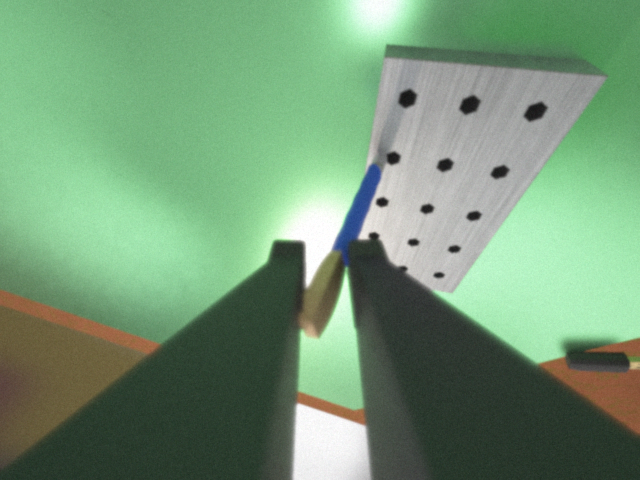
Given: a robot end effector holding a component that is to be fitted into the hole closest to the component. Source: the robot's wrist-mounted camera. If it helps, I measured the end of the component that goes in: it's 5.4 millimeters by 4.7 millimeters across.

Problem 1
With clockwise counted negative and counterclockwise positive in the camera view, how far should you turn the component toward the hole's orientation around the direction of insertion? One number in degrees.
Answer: -18°
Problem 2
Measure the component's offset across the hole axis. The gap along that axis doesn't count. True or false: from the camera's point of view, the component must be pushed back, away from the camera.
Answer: True
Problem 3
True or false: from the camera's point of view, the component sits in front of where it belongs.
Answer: True
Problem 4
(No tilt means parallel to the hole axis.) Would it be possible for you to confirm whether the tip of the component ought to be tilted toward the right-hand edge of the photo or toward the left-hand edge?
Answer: It ought to be tilted toward the left-hand edge.
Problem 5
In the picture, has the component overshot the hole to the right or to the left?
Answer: It has overshot to the left.
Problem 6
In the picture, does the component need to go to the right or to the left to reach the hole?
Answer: It needs to go to the right.
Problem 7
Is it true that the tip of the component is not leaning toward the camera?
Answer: Yes
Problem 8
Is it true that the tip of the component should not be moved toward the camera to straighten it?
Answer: No
